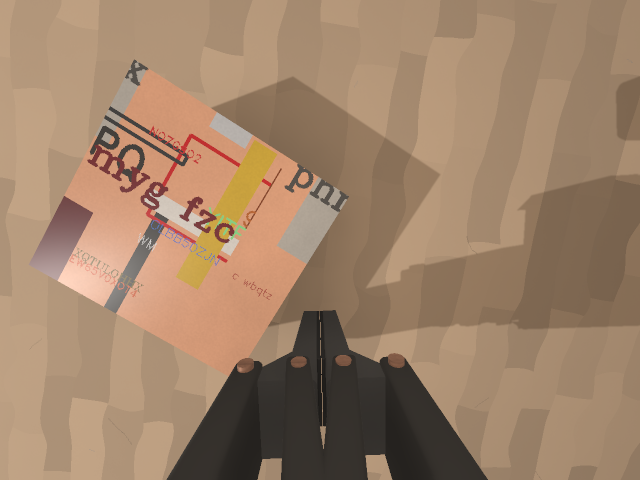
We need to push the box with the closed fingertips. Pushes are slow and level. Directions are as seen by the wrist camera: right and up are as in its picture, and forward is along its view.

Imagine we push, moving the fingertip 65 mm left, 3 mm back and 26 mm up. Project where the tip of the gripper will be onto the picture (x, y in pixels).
(177, 281)

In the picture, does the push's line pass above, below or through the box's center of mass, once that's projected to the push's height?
Below it

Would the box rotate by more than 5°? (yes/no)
yes
